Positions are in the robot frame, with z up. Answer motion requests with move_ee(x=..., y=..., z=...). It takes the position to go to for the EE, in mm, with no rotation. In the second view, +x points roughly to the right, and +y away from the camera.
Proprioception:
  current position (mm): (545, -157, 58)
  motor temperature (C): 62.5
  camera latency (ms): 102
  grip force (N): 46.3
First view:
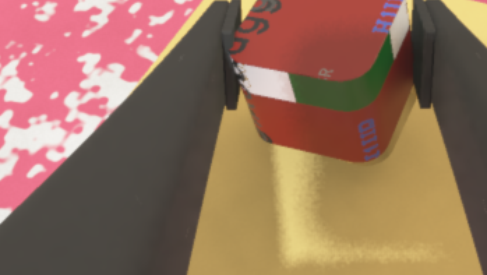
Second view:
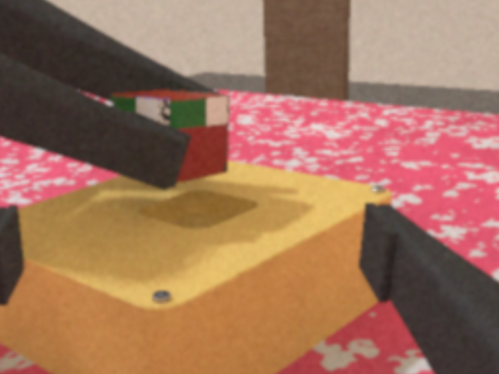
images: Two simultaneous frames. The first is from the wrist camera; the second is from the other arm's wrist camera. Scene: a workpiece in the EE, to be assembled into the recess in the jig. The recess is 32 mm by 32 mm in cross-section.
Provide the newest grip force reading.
46.3 N
